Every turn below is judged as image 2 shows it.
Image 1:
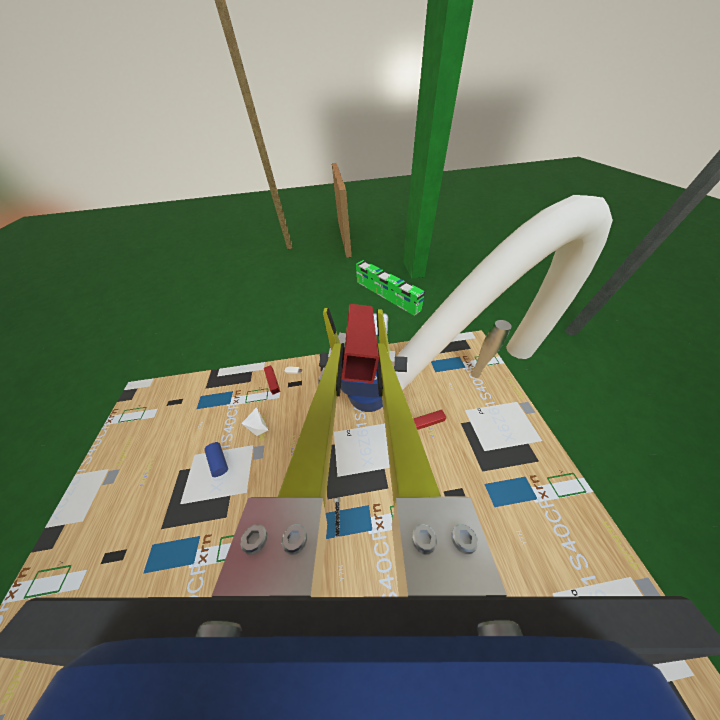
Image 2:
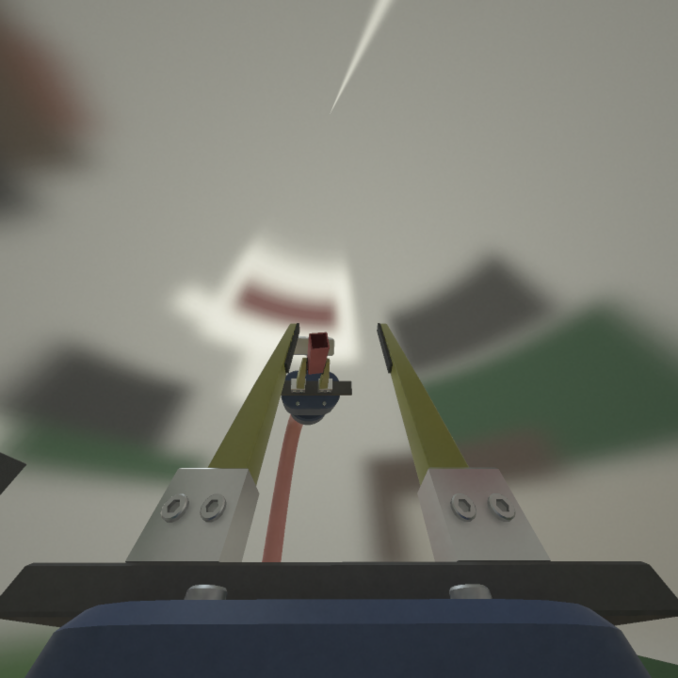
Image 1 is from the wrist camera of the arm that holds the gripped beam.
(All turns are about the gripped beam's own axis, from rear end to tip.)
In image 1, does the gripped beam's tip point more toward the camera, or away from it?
Away
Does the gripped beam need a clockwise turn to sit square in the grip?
Yes
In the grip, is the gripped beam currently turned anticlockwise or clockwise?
Anticlockwise
